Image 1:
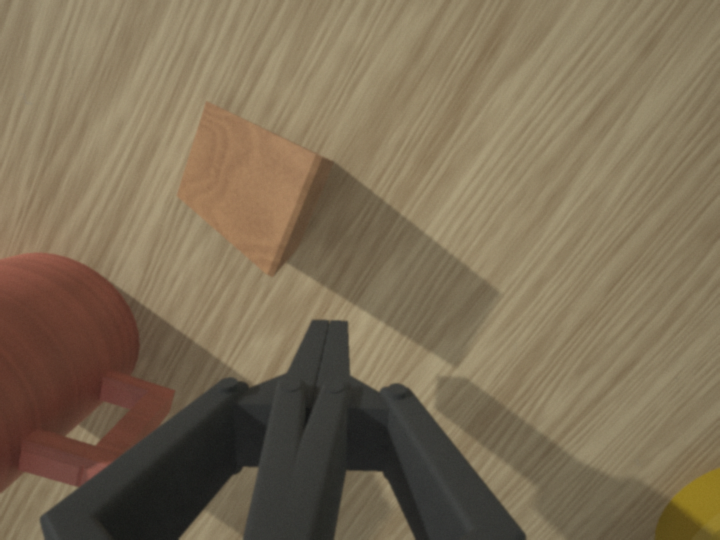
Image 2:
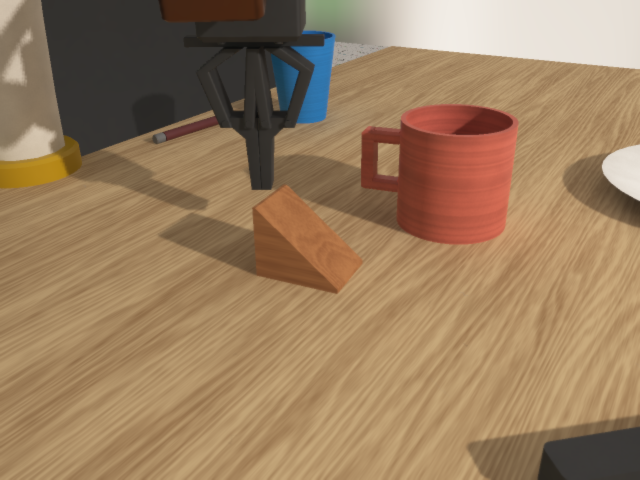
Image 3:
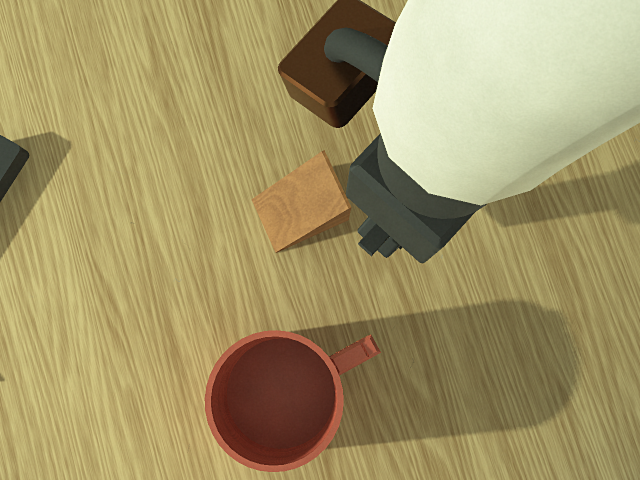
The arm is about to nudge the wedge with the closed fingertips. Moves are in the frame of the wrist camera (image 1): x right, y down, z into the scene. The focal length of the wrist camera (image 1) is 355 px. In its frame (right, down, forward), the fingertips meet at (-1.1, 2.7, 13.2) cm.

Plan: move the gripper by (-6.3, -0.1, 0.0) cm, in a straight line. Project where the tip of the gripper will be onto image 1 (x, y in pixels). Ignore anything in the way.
(161, 339)

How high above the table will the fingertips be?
3.4 cm

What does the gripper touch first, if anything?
Nothing

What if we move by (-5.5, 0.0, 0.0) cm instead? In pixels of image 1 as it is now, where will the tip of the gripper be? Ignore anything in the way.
(181, 342)

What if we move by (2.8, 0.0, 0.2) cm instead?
(403, 341)

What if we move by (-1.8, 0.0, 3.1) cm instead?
(296, 328)

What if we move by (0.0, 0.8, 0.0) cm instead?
(329, 363)
